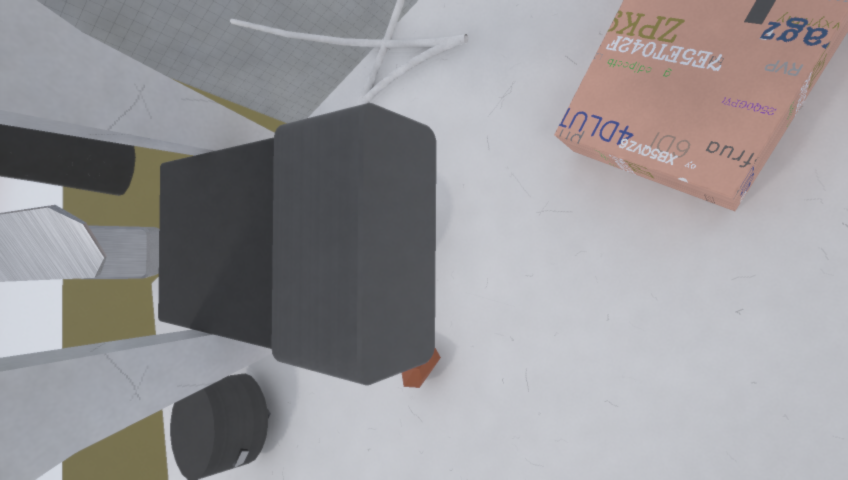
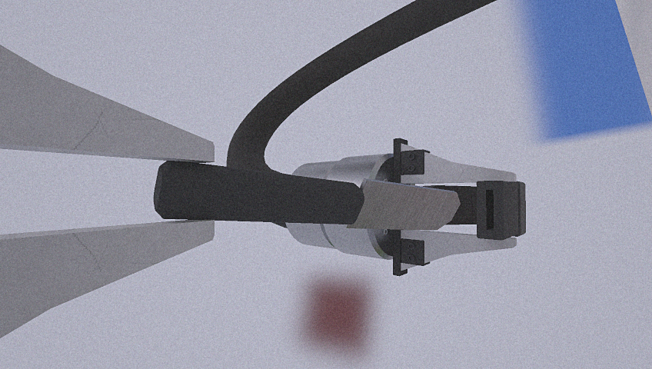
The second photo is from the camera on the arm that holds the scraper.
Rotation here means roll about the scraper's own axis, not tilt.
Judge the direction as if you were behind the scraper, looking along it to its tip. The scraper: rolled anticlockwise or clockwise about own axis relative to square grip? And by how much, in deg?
28.9° clockwise
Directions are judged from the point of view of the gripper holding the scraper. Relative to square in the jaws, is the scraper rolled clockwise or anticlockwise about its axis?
clockwise
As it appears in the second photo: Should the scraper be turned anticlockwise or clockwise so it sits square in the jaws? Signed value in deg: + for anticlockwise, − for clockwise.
28.9
